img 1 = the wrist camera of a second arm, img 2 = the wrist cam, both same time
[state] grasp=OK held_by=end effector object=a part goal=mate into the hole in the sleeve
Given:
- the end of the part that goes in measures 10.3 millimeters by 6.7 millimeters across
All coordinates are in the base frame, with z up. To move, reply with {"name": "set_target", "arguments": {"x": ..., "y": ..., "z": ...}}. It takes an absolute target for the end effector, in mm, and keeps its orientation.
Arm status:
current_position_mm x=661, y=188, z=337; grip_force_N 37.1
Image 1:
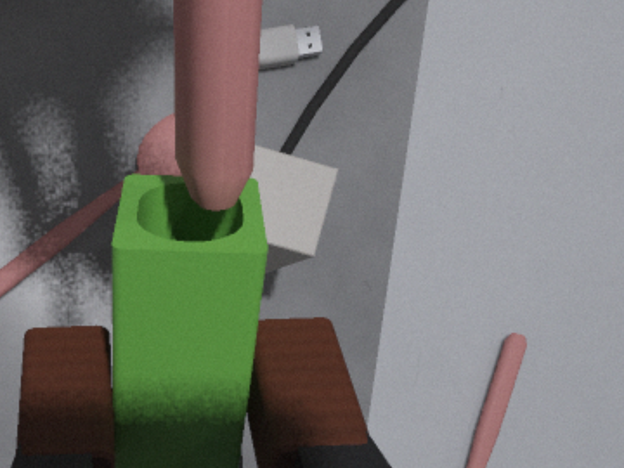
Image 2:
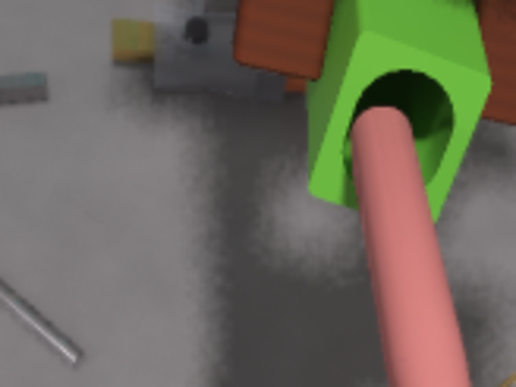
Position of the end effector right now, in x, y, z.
x=661, y=188, z=337
